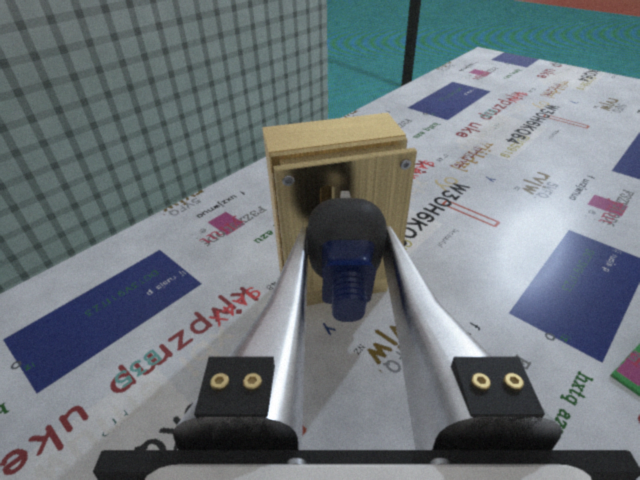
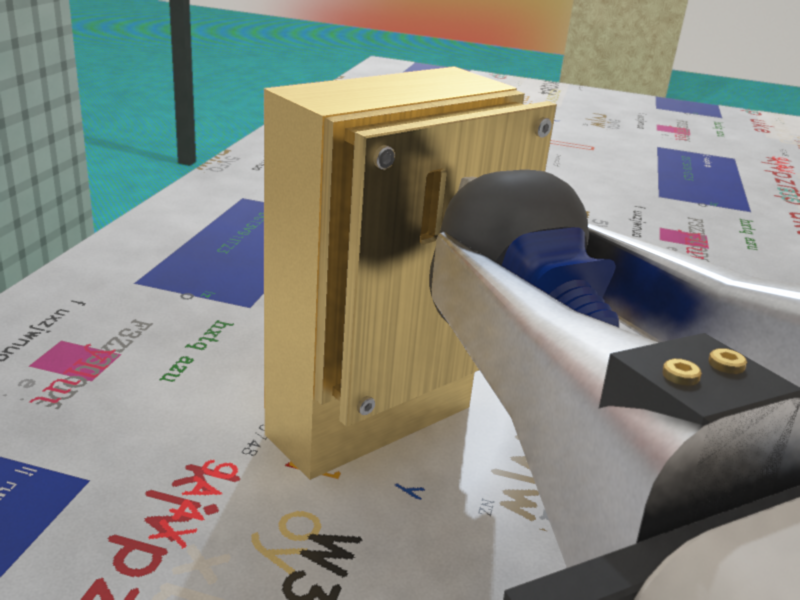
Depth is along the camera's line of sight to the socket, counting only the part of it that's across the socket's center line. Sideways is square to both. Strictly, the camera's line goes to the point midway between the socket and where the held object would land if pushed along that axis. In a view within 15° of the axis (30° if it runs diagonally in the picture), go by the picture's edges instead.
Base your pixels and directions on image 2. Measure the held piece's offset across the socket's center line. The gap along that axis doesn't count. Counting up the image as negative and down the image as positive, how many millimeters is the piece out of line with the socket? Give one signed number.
-4 mm
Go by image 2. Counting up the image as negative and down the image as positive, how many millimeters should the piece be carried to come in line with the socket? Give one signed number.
+4 mm
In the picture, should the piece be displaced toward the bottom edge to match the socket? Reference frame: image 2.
Yes
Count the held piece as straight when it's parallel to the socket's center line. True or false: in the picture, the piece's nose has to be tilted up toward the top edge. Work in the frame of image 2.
False
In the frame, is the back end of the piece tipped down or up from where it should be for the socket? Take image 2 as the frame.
down
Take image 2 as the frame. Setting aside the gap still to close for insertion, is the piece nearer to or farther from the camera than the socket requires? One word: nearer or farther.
farther
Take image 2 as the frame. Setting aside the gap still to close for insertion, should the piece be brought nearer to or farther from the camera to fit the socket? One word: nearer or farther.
nearer
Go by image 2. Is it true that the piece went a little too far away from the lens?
Yes
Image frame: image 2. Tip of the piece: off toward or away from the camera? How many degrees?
Away, 4.8°
